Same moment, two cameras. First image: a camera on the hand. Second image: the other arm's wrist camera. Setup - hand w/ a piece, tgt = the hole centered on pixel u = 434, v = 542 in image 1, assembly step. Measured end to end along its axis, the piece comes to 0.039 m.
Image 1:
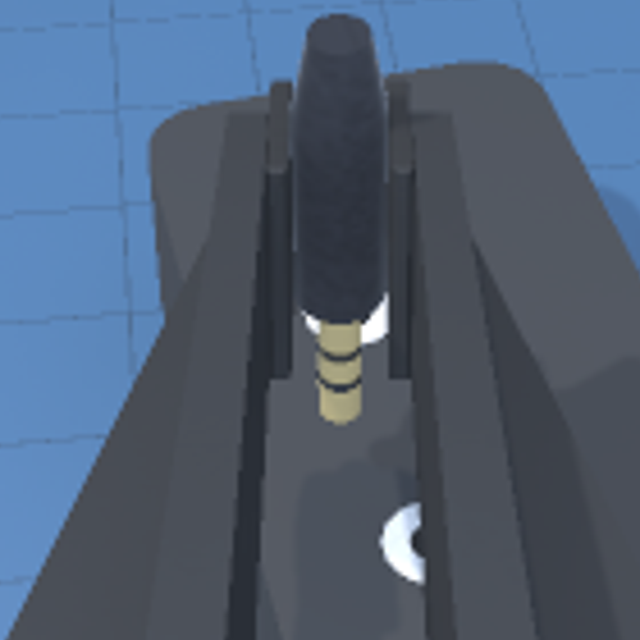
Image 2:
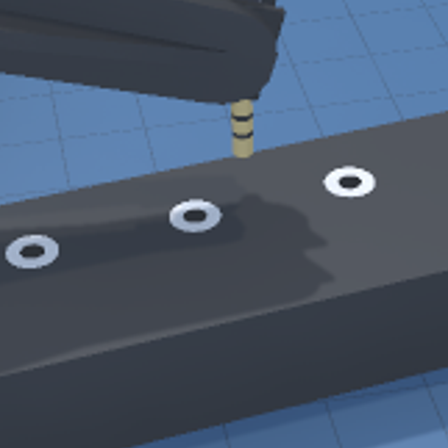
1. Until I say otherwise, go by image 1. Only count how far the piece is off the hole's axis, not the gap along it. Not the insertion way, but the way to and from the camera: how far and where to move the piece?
8 mm closer to the camera

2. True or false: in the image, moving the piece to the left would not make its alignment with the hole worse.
False

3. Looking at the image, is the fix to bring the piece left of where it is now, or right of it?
The fix is to bring it right.
